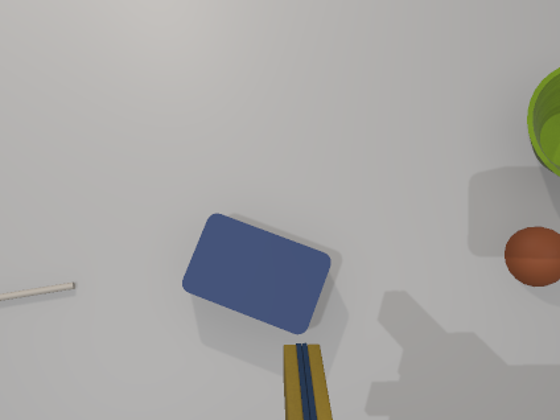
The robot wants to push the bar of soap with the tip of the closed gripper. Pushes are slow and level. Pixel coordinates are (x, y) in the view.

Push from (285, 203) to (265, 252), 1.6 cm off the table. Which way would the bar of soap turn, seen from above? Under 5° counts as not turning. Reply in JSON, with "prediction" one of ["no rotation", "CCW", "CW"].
{"prediction": "no rotation"}
